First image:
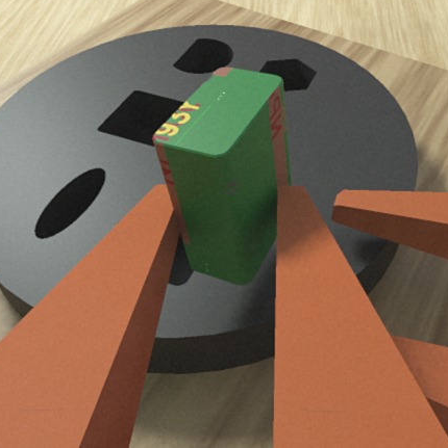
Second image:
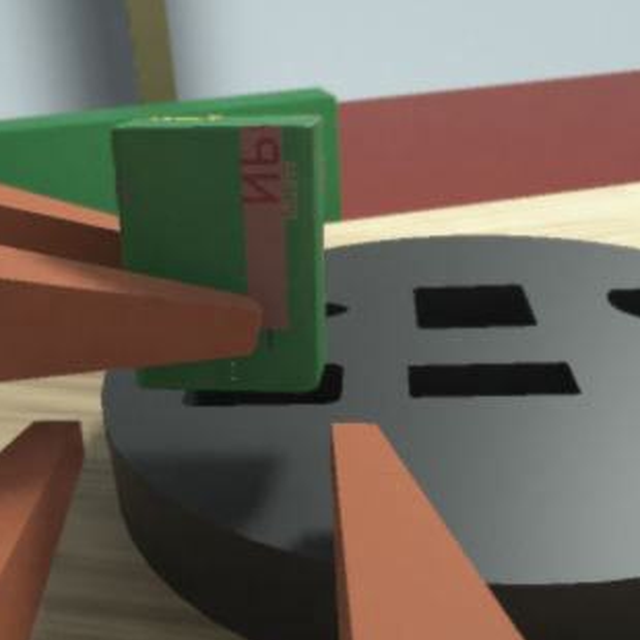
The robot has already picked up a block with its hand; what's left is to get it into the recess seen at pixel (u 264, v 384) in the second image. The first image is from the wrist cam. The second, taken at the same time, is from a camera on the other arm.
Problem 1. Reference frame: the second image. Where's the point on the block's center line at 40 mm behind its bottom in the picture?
[220, 157]

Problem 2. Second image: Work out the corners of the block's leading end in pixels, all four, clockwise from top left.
[160, 354], [327, 357], [316, 394], [131, 389]

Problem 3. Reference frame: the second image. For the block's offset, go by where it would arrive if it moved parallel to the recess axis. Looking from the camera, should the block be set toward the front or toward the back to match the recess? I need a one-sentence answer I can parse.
It should be set toward the back.

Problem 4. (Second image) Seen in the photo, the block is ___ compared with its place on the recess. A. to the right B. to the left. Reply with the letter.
B

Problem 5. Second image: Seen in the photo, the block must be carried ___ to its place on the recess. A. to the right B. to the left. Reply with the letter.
A

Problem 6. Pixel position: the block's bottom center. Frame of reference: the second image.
[233, 372]

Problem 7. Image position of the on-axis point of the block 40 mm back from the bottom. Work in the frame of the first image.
[225, 126]

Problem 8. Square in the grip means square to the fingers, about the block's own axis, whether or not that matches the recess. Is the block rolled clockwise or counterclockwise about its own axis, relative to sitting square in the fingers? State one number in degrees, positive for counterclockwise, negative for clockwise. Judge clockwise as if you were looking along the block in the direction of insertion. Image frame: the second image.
-23

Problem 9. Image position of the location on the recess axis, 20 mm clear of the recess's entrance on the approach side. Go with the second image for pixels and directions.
[256, 300]

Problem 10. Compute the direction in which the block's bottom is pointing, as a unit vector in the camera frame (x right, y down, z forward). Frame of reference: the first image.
[0.07, 0.75, 0.66]

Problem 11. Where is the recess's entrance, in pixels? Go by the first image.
[181, 236]

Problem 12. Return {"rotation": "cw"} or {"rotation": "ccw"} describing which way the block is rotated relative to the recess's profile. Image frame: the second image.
{"rotation": "cw"}

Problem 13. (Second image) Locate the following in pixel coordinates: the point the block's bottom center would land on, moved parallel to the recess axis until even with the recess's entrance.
[240, 439]

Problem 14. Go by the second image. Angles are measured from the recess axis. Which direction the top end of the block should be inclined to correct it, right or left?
It should be inclined to the left.

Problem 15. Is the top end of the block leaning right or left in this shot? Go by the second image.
Right.

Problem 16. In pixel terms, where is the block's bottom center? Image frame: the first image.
[244, 234]

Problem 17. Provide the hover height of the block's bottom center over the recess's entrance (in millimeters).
15 mm

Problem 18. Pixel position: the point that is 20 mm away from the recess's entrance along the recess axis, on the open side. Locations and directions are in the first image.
[173, 195]

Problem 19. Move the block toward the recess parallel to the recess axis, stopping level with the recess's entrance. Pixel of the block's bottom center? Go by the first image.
[245, 263]

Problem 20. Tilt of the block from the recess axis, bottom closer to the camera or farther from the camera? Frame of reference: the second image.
Closer

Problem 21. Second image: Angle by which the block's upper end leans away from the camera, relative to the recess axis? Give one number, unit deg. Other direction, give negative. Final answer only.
5
